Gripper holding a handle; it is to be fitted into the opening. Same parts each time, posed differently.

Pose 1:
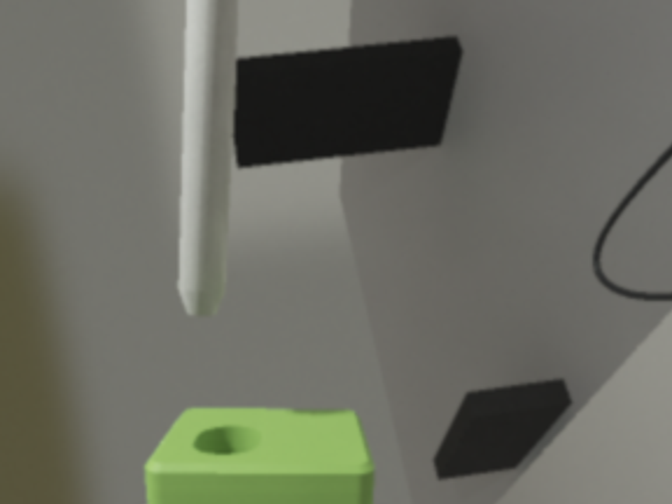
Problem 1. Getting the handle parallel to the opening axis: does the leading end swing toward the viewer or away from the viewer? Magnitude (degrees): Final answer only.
1° away

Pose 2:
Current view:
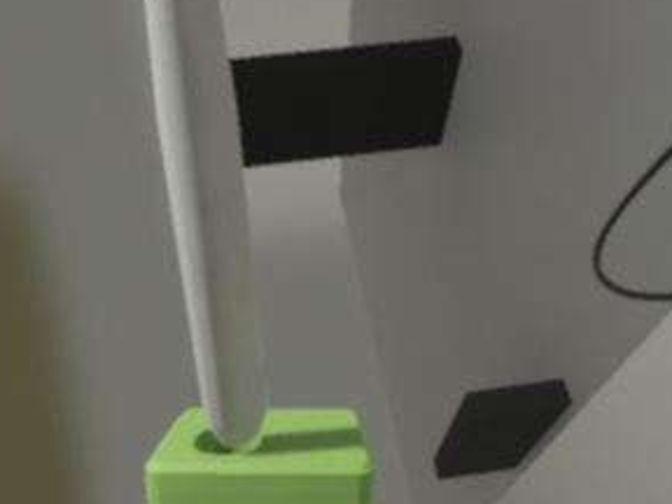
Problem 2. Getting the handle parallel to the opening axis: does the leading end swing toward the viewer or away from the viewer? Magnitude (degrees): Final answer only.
8° toward
